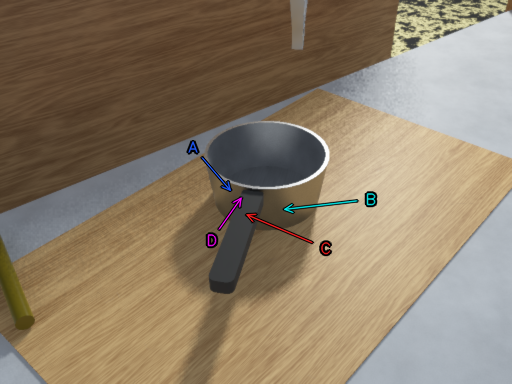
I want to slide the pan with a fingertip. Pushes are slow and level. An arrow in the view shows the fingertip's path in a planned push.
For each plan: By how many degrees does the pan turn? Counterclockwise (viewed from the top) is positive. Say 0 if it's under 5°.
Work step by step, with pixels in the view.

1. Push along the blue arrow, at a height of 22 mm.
Center of mass: (265, 184)
Path: (202, 157) to (230, 190)
Looking along the push, its line passes 38 mm right of the center of mass.
Pushing on the right turns it counterclockwise.
Answer: 26
